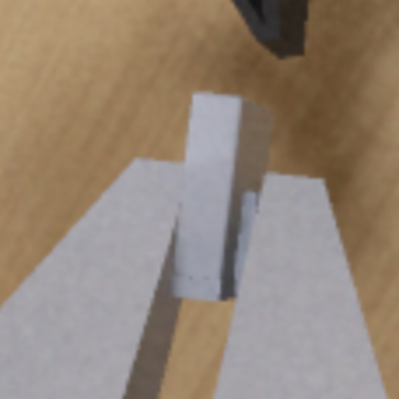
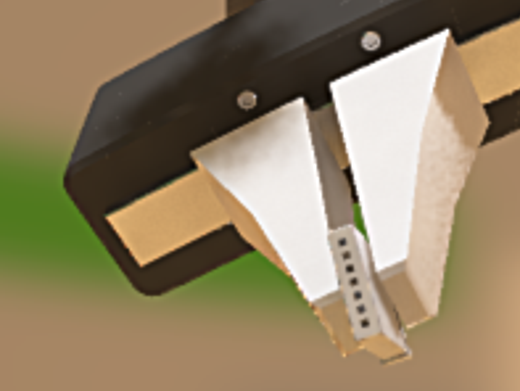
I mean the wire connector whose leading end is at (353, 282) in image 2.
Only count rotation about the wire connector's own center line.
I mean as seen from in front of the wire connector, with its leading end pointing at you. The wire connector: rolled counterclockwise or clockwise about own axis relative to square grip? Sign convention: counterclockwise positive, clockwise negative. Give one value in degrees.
-5.4
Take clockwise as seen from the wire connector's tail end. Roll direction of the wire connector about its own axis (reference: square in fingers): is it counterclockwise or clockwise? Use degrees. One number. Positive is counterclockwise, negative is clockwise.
5.4
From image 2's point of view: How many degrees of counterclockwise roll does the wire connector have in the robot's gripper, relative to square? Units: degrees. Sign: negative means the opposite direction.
-5.4
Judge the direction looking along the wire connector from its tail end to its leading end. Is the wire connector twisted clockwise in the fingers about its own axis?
No
